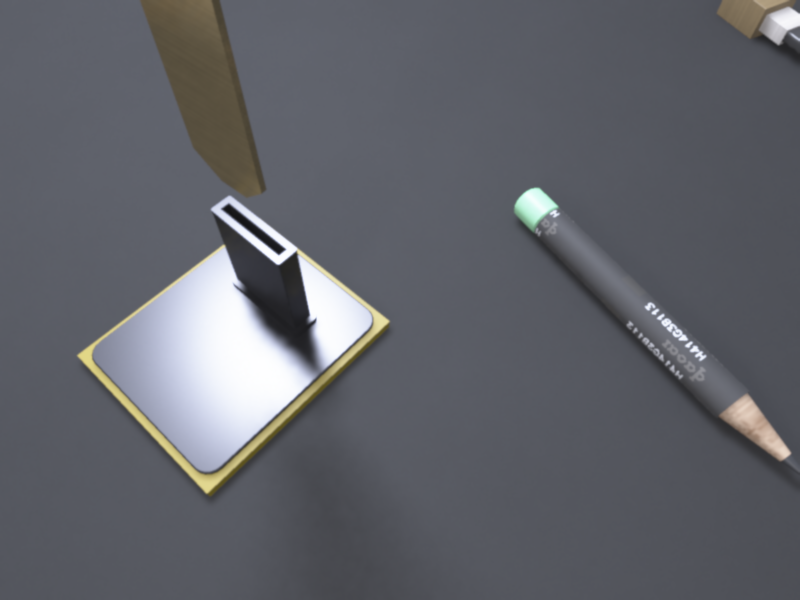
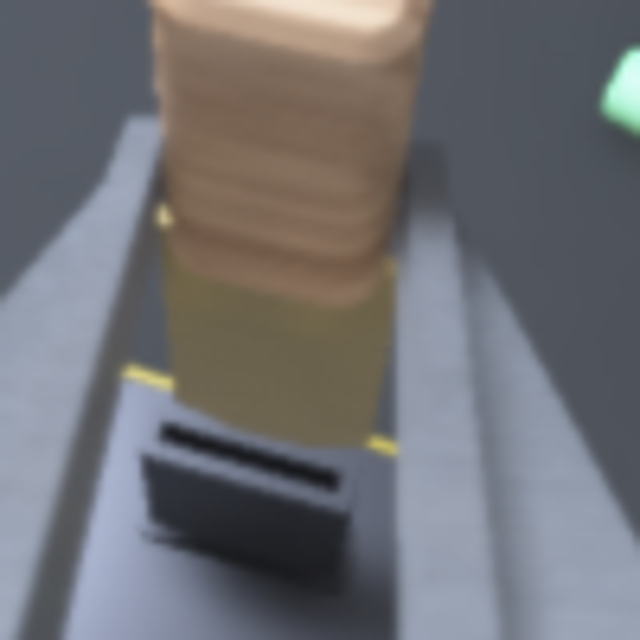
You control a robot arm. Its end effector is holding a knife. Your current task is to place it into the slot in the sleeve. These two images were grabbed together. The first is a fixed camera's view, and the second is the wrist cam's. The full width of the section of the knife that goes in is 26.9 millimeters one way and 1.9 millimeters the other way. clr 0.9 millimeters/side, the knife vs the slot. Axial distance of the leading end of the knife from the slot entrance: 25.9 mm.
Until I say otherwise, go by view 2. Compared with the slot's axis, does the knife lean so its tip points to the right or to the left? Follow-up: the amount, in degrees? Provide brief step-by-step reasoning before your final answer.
Tip at [272, 436]
50 mm back along its center line: [278, 298]
If it were straight, that would be at [278, 298]
The difference has a component of 0.0 px to the right
At about 8.72 px/mm, that's 0.0 / 8.72 = 0.0 mm
Its back end leans asin(0.0 / 50) = 0° that way
Answer: 0°
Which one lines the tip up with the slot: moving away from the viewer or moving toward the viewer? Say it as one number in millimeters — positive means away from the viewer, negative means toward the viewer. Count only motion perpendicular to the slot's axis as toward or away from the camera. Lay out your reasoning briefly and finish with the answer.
View 2: tip at [272, 436], slot at [249, 456]
View 1: tip at [235, 188], slot at [253, 228]
Let g be the gap along the axis, d the offset away from view 2's camera, and s the offset to the right in view 2
s ≈ 3.2 mm
In view 2 it looks 2.9 mm out along the axis: 0.31 g + 0.95 d - 0.02 s = 2.9
In view 1 it looks 12.2 mm out along the axis: 0.65 g + 0.53 d - 0.55 s = 12.2
Solving: g = 25.8 mm, d = -5.3 mm
Answer: 5.3
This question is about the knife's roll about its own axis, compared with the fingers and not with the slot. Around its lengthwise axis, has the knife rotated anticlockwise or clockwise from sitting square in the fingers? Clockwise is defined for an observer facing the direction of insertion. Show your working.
Across its tip, its midline runs from [236, 428] to [307, 444]
Square in the fingers, that would run from [235, 433] to [308, 439]
So it's rolled about 9° clockwise
Answer: Clockwise
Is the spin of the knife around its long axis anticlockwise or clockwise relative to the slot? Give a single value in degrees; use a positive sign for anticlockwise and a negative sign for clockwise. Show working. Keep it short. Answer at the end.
Across its tip, its midline runs from [236, 428] to [307, 444]
Matched to the slot, that would run from [236, 426] to [307, 446]
So it's rolled about 3° anticlockwise
Answer: 3
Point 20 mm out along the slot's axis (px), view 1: [240, 186]
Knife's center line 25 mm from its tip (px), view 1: [214, 120]
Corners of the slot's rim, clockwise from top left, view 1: [220, 208], [228, 202], [287, 249], [278, 256]
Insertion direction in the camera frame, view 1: [-0.01, 0.53, 0.85]
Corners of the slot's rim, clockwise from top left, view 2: [162, 419], [343, 472], [337, 494], [155, 441]
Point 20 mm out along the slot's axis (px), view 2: [249, 413]
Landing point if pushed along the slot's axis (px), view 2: [269, 490]
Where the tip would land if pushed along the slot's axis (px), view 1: [252, 243]
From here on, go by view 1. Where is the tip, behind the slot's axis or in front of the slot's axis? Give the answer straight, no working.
In front
